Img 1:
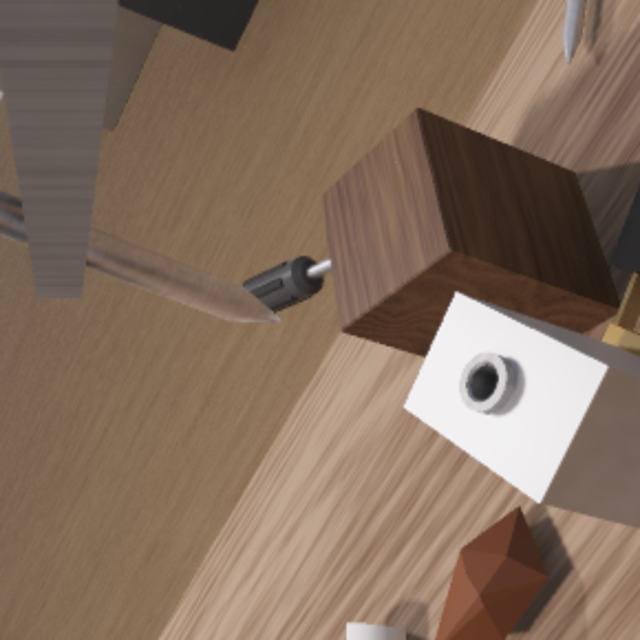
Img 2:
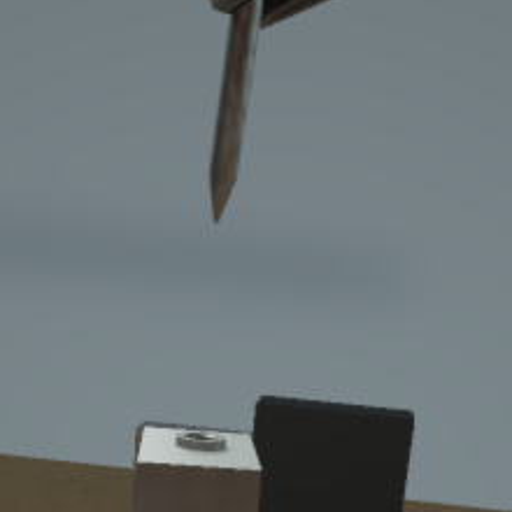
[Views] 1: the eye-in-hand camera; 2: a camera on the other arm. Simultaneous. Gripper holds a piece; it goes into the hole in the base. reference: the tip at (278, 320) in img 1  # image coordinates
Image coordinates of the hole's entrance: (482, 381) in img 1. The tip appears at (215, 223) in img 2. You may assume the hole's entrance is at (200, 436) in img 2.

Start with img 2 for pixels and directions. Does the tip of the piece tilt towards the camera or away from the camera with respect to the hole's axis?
away

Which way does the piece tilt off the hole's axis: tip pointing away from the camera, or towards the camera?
away
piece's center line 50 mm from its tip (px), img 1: (2, 213)
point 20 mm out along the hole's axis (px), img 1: (391, 354)
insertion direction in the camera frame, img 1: [0.90, 0.26, 0.35]
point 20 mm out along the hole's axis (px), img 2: (207, 340)
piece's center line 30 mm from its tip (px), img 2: (239, 56)
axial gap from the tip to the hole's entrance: 42.9 mm
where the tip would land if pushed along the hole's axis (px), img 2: (200, 436)
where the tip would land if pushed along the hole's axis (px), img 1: (482, 381)
